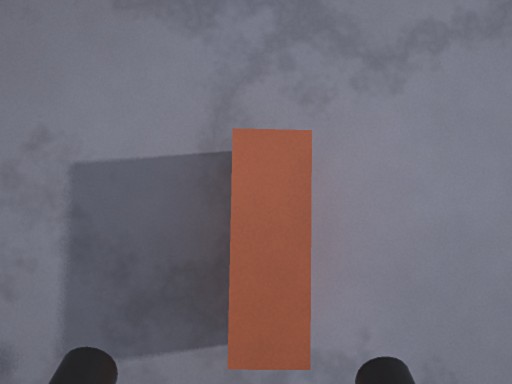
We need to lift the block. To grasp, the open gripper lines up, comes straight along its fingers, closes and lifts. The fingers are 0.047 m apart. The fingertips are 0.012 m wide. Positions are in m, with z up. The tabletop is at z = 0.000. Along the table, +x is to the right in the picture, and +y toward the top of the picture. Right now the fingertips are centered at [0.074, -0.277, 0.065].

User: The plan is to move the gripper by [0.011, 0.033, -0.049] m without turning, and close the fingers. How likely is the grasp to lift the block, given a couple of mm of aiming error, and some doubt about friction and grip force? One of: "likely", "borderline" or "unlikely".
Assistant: likely
